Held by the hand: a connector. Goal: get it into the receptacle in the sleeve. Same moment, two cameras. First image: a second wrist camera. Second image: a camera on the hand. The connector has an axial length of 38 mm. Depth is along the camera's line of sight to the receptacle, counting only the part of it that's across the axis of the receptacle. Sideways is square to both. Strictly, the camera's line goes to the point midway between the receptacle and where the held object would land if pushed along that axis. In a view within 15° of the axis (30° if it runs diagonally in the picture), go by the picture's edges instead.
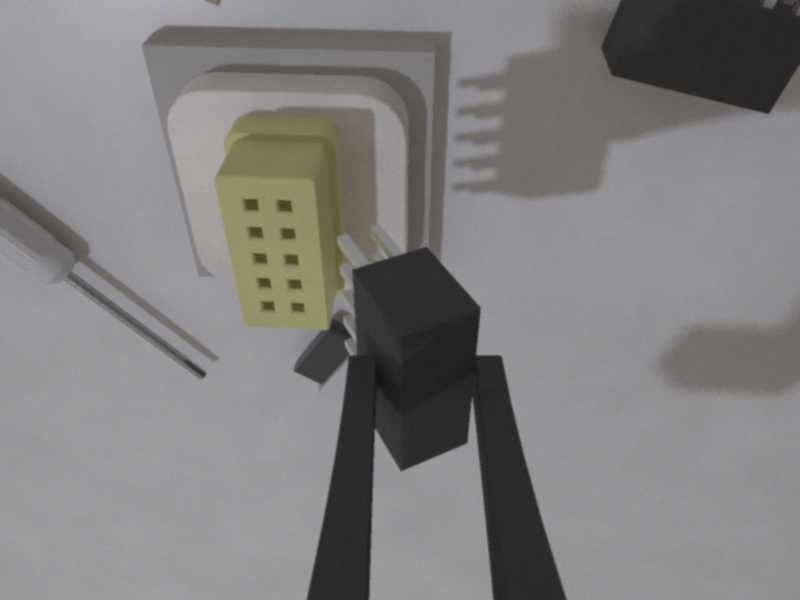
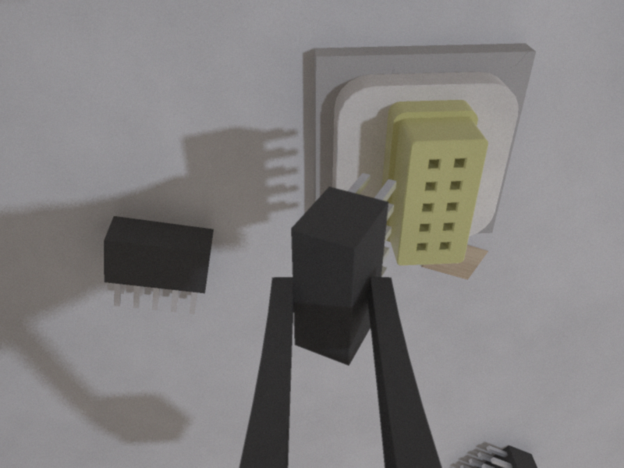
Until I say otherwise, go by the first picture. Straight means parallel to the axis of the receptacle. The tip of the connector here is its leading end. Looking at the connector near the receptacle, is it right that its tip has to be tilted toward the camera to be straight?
Yes

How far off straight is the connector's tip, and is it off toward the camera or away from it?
9°, away from the camera

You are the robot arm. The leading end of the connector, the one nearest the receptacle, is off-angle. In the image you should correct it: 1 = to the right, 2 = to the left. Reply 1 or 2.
1

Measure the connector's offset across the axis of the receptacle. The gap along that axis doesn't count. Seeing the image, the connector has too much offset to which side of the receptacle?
The right
